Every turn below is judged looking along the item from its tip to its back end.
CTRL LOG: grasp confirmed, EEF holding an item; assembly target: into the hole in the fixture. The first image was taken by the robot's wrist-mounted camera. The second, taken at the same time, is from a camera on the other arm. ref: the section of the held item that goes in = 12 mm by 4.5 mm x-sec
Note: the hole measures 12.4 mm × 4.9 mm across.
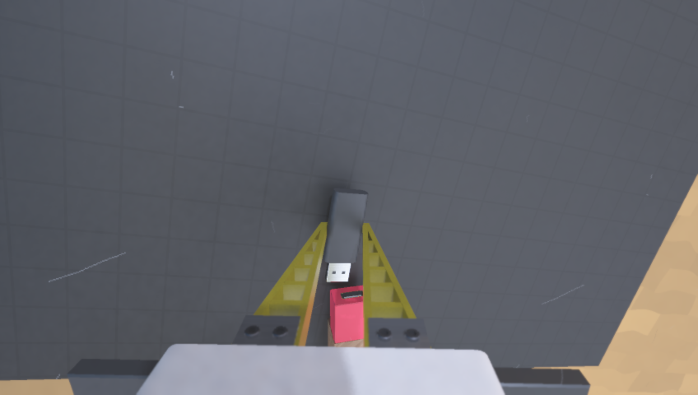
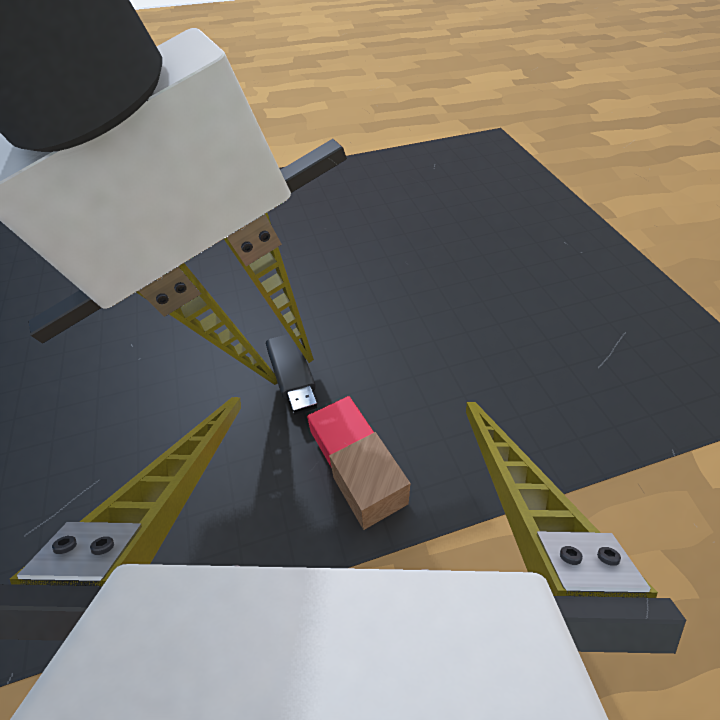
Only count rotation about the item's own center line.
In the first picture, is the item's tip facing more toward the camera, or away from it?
Away
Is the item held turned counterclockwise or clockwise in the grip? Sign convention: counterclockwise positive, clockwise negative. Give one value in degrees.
-17
